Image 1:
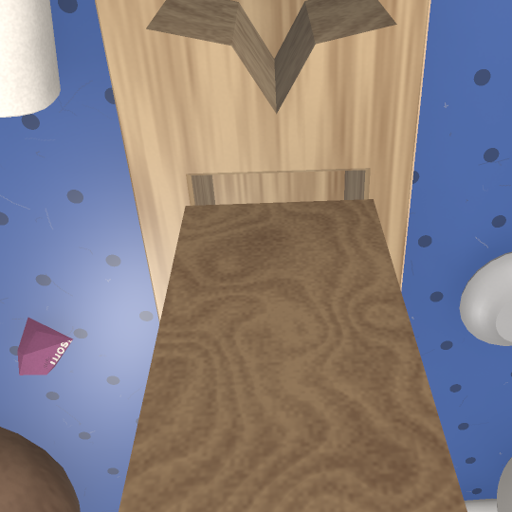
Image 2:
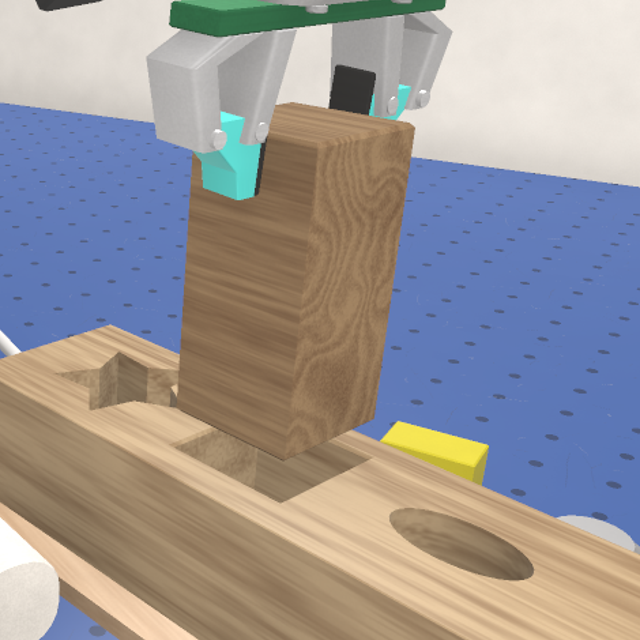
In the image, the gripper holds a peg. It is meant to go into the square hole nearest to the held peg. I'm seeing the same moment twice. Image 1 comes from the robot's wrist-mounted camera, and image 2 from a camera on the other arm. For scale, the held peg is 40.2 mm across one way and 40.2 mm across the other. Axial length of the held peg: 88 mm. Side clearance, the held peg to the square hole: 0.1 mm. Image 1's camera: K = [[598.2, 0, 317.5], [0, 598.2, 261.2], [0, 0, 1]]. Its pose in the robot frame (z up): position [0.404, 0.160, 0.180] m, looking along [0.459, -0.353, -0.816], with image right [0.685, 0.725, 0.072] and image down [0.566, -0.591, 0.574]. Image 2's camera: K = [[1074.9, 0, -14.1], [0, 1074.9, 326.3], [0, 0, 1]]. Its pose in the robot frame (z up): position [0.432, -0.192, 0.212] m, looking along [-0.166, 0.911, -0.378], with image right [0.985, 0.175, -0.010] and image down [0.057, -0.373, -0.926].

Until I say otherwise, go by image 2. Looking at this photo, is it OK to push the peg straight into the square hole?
Yes. It's lined up and straight, so guide it straight in.
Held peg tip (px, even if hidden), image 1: [283, 274]
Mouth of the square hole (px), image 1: [282, 247]
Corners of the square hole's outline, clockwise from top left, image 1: [190, 177], [365, 171], [359, 306], [209, 313]
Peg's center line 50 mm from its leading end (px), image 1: [290, 452]
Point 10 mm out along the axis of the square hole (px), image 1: [283, 270]
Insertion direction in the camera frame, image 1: [-0.07, -0.57, 0.82]
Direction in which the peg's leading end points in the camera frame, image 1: [-0.07, -0.57, 0.82]
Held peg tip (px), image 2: [273, 416]
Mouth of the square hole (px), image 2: [270, 450]
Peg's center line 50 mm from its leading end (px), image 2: [290, 255]
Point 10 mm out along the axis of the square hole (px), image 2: [273, 421]
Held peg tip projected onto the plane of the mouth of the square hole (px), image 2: [270, 451]
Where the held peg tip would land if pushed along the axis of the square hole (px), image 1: [282, 247]
